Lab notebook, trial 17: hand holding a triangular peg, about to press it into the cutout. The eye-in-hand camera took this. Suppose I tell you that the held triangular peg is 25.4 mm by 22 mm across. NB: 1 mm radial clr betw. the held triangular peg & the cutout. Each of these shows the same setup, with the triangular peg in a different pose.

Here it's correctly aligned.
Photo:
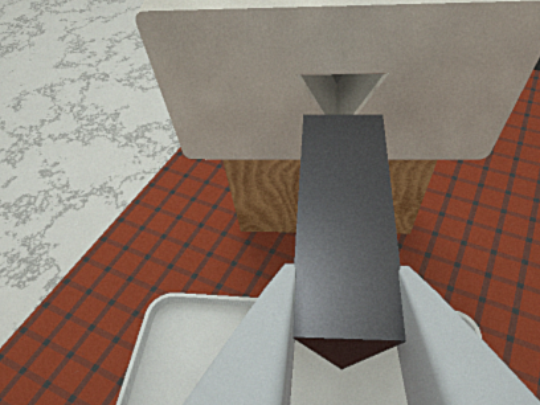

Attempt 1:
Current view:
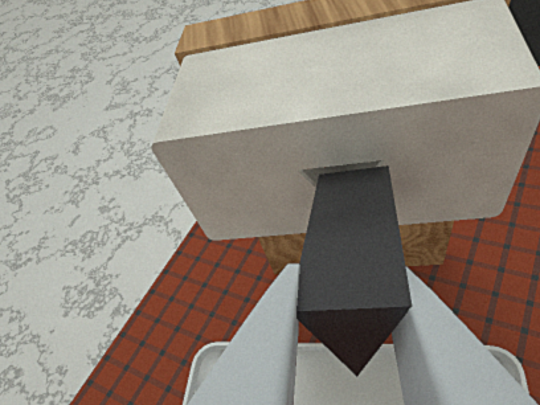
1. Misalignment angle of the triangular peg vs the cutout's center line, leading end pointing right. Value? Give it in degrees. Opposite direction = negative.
2
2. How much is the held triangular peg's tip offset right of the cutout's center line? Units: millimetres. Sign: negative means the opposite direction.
4.8
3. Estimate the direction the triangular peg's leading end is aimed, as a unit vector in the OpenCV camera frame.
[0.15, -0.60, 0.78]

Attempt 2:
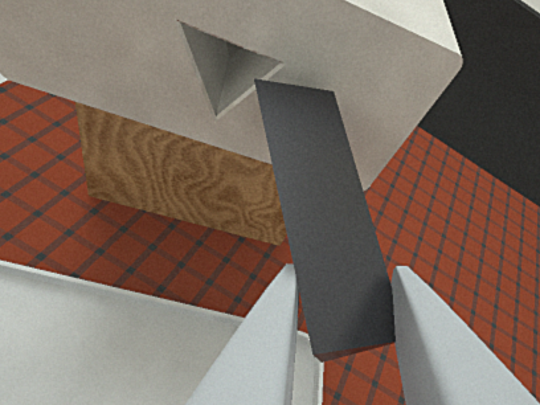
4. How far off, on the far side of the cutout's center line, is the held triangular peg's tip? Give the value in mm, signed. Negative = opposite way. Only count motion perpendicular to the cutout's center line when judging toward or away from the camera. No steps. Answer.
2.2
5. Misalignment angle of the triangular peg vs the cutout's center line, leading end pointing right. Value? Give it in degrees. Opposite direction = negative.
-17
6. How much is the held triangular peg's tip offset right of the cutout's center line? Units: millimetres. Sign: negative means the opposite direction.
19.6
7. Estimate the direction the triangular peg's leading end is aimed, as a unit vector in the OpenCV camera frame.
[-0.19, -0.93, 0.31]

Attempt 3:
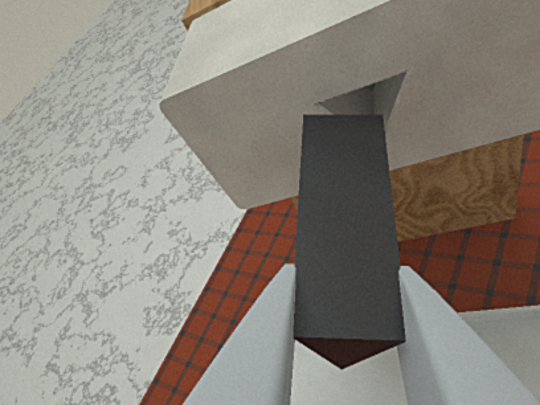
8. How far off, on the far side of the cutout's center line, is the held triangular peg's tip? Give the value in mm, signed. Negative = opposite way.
2.2
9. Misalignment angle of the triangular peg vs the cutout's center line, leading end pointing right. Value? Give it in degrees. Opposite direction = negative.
0
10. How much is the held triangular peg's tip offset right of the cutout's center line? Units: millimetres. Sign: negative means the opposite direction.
-9.0
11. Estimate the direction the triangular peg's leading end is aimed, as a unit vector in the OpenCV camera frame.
[0.06, -0.86, 0.51]

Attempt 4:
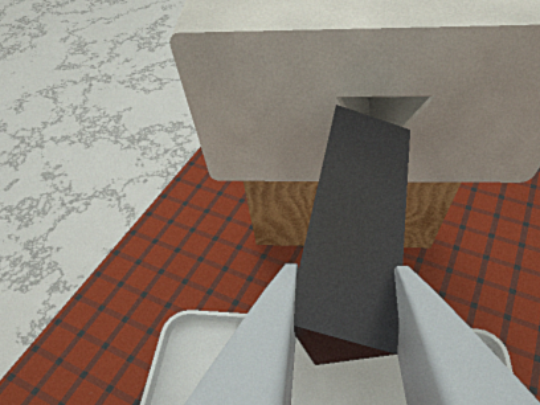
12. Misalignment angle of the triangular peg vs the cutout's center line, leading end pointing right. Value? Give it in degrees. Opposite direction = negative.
8
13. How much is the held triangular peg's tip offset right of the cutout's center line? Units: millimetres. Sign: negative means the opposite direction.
-5.8
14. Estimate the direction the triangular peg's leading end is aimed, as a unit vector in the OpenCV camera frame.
[0.20, -0.84, 0.50]

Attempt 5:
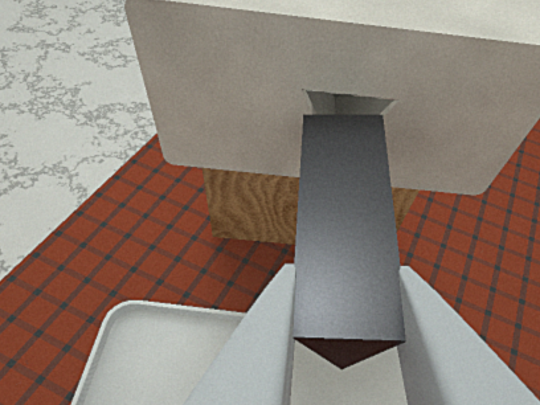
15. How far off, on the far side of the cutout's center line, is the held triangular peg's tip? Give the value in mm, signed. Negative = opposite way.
1.8
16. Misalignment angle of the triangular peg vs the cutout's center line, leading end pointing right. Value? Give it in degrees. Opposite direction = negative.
0
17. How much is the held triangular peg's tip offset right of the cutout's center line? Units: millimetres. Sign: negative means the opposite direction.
-1.4
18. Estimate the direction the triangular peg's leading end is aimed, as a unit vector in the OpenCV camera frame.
[0.06, -0.86, 0.51]

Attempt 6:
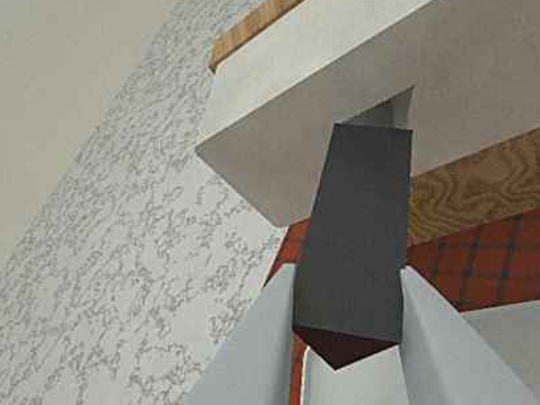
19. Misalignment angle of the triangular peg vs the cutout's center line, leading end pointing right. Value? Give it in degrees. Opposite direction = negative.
8
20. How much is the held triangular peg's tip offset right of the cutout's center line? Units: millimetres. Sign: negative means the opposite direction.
-4.5
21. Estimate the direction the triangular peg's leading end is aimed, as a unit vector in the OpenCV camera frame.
[0.21, -0.80, 0.56]

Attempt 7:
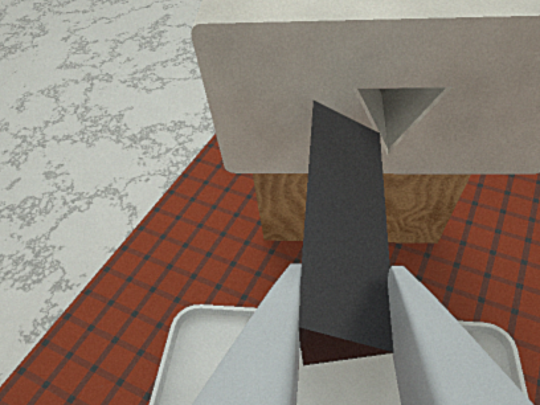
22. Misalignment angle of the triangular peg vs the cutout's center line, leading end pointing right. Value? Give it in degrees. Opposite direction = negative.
1
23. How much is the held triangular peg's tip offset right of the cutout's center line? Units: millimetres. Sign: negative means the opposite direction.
-20.9
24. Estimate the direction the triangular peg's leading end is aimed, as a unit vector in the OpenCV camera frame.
[0.08, -0.85, 0.51]
